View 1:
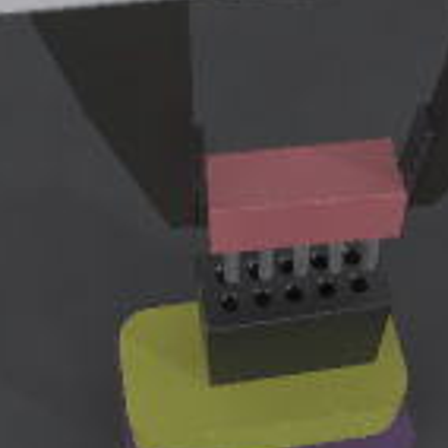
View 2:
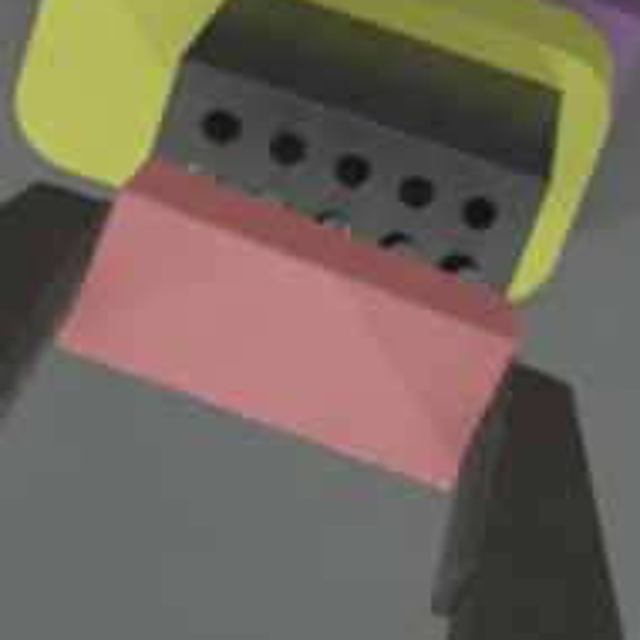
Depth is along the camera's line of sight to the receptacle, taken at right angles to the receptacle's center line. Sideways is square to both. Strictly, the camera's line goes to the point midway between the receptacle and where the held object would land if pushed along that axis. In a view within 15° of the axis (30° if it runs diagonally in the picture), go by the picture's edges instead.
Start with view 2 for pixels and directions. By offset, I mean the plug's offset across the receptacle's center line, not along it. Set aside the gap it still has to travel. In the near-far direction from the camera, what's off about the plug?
It's too far from the camera.
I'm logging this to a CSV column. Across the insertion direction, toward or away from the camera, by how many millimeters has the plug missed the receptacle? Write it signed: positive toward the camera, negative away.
-2
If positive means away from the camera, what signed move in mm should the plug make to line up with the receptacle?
-2 mm
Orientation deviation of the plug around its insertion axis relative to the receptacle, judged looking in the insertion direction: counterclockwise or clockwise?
clockwise
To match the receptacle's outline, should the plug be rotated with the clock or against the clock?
against
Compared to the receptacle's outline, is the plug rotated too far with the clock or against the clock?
with
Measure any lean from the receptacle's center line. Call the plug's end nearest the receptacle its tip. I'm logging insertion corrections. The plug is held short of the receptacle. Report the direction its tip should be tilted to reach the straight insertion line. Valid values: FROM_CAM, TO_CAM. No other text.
TO_CAM
